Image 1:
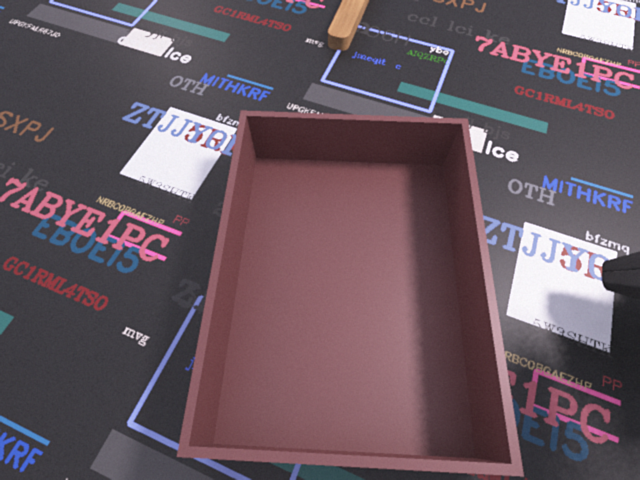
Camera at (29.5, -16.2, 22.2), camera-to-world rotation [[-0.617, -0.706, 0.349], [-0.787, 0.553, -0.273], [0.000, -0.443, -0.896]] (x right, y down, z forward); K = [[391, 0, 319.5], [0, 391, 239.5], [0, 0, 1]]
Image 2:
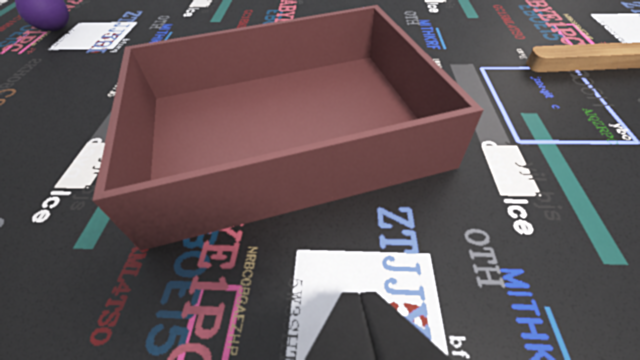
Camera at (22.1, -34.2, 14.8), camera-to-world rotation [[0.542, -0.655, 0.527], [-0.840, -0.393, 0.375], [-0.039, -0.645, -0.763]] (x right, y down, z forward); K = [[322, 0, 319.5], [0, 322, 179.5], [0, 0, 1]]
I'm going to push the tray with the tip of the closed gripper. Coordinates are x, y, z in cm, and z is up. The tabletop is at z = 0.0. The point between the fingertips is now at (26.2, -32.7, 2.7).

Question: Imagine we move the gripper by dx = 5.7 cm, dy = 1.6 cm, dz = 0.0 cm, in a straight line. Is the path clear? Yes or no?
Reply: Yes

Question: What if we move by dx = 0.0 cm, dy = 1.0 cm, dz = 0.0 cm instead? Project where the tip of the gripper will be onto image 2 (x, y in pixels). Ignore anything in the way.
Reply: (335, 287)
